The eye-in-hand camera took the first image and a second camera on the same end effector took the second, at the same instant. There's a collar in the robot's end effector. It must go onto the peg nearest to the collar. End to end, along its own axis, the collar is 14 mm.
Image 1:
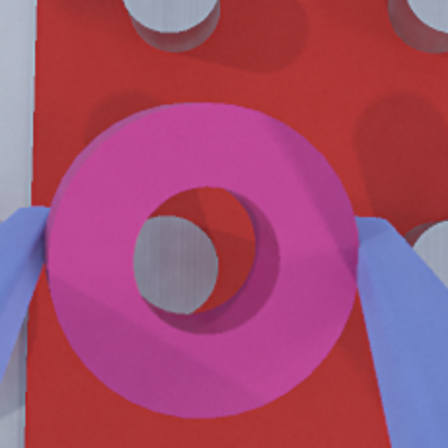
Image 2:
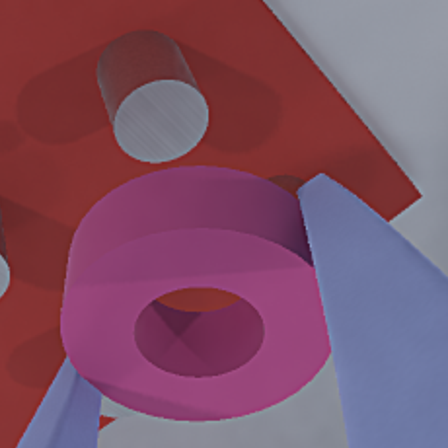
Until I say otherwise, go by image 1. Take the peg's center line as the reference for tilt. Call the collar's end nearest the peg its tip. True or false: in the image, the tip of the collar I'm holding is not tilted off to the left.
False
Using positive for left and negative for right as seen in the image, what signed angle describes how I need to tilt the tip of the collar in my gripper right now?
-11.2°
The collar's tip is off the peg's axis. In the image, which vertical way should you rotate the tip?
Down
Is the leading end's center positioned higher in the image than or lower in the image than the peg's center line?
higher
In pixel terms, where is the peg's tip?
[166, 267]
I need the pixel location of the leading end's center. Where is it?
[189, 246]
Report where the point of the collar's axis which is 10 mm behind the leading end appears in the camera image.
[201, 256]
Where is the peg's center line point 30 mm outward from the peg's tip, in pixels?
[155, 271]
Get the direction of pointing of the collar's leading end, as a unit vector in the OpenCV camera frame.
[-0.15, -0.01, 0.99]
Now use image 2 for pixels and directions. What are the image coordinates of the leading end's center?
[198, 268]
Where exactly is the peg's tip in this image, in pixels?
[161, 122]
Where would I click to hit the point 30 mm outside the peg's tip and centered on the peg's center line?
[203, 223]
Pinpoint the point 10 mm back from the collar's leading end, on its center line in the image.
[198, 314]
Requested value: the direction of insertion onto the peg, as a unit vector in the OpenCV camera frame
[-0.24, -0.50, 0.83]
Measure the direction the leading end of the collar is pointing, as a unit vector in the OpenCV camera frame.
[-0.01, -0.53, 0.85]
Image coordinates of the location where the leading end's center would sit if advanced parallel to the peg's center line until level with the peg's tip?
[153, 149]
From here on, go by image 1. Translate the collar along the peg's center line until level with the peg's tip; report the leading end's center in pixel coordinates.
[195, 246]
